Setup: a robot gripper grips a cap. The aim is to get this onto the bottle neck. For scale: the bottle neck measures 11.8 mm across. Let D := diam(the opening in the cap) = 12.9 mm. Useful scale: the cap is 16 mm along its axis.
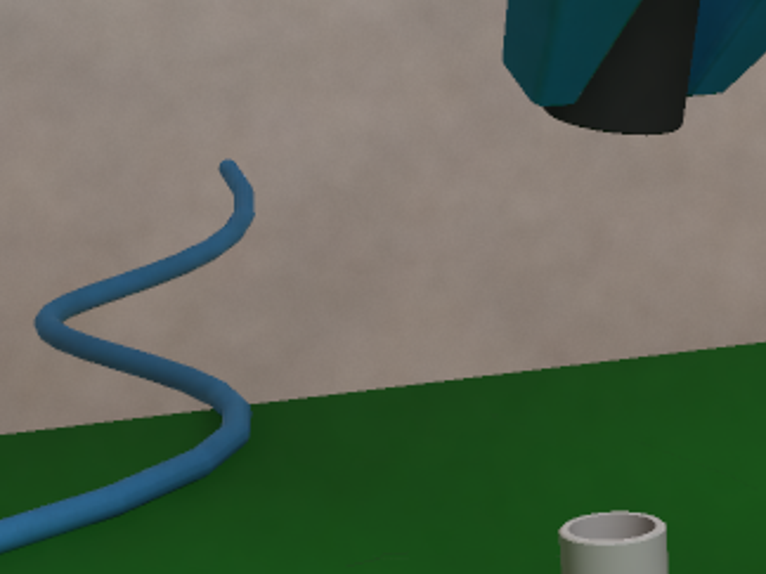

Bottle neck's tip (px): [612, 526]
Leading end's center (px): [612, 116]
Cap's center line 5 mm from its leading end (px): [618, 72]
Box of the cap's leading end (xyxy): [542, 98, 682, 135]
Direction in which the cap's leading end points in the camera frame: [-0.12, 0.96, 0.25]
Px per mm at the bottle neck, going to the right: 9.1
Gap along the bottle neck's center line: 44.9 mm
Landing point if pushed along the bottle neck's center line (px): [632, 514]
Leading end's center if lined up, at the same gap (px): [590, 124]
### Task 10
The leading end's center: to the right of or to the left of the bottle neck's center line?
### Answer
Right
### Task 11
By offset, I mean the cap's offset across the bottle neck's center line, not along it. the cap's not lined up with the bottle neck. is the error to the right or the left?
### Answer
to the right
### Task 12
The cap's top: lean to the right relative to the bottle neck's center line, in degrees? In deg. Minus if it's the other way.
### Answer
10
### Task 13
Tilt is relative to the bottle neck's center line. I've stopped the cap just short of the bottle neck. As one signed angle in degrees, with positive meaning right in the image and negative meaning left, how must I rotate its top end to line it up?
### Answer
-10°
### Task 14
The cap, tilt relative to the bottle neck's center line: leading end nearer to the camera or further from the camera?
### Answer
Further
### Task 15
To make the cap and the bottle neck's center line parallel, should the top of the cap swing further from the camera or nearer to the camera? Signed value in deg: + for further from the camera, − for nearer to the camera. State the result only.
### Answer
5
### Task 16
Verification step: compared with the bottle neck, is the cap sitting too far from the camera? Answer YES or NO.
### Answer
YES
